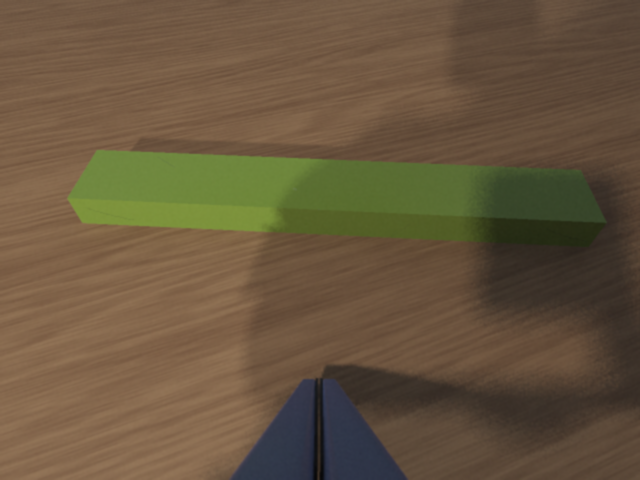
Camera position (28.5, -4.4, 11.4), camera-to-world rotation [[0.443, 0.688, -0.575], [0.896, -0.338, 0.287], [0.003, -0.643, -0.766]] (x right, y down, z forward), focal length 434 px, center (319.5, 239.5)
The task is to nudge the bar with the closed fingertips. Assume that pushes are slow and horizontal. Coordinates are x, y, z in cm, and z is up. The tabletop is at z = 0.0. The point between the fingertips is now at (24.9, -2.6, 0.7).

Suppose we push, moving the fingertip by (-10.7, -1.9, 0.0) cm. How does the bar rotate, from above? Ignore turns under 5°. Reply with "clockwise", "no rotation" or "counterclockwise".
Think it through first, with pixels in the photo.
The push goes from (319, 393) to (148, 162).
In the photo, it goes mostly up.
The center of mass is at (332, 196).
The push's line passes left of the center of mass.
Pushing up, left of the center of mass, turns it clockwise.
Answer: clockwise

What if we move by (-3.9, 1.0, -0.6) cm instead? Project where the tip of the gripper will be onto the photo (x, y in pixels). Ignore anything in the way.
(293, 278)
